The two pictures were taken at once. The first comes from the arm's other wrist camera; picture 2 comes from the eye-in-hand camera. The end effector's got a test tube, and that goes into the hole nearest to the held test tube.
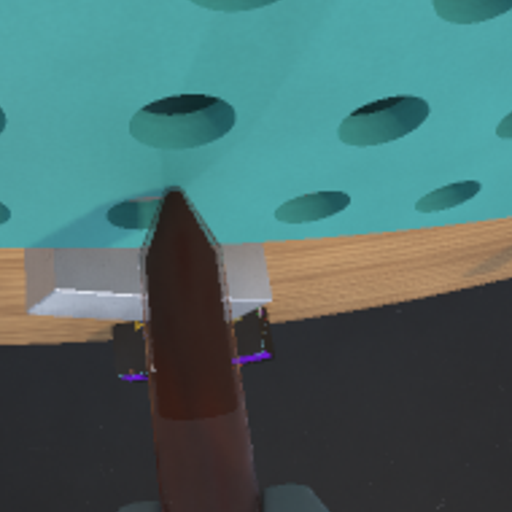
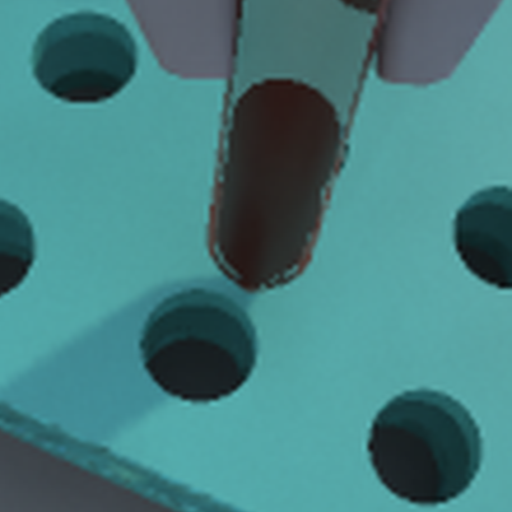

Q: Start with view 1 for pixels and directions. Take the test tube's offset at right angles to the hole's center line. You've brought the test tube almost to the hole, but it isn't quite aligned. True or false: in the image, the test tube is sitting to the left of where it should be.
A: False
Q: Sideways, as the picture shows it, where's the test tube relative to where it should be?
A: Too far right
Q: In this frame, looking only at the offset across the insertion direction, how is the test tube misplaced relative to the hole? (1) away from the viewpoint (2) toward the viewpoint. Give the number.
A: 2
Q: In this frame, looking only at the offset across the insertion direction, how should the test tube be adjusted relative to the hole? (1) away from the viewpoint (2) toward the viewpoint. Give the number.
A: 1
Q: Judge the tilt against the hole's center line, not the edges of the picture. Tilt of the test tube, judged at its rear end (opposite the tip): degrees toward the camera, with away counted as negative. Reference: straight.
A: 6.5°
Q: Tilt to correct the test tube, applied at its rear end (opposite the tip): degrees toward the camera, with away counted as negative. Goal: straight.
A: -6.5°
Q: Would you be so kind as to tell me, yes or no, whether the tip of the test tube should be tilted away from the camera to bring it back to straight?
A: No
